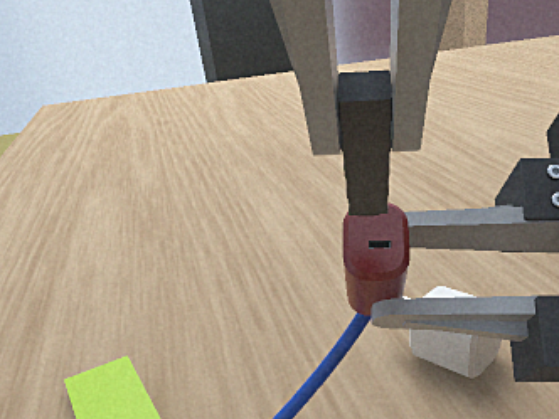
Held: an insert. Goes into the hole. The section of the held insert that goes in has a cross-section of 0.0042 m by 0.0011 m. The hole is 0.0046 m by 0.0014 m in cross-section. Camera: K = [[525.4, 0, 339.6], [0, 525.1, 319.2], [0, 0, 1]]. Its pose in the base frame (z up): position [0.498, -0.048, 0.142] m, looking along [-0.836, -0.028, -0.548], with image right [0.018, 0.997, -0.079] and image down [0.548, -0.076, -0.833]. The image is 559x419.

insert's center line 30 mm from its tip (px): (365, 117)
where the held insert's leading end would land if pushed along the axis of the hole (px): (368, 236)
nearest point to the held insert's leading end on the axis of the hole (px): (381, 222)
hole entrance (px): (379, 244)
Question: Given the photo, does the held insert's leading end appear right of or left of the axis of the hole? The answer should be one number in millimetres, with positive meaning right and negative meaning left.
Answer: -2.6
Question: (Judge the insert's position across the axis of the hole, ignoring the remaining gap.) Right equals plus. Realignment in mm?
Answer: 2.6 mm
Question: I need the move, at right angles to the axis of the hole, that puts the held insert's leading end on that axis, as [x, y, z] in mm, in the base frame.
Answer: [1.6, 2.4, -1.4]
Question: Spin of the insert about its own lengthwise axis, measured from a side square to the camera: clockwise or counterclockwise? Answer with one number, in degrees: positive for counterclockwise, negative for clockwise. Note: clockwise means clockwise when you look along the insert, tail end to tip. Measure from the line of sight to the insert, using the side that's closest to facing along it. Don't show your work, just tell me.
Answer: 0
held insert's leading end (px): (368, 213)
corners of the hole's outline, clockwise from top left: (369, 241), (390, 241), (390, 247), (369, 247)
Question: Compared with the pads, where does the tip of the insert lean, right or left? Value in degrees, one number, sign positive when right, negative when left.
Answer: 0
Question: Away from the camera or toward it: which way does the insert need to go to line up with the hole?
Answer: toward
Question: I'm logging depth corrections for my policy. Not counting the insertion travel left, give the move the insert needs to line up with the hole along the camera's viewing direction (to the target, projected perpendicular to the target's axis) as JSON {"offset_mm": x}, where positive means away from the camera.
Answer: {"offset_mm": -1.9}
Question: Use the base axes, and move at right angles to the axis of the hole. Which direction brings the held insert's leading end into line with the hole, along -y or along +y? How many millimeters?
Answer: +y, 2.4 mm
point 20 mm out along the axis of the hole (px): (382, 197)
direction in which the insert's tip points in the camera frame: [0.07, 0.28, 0.96]
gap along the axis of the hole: 10.5 mm
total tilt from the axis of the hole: 1°
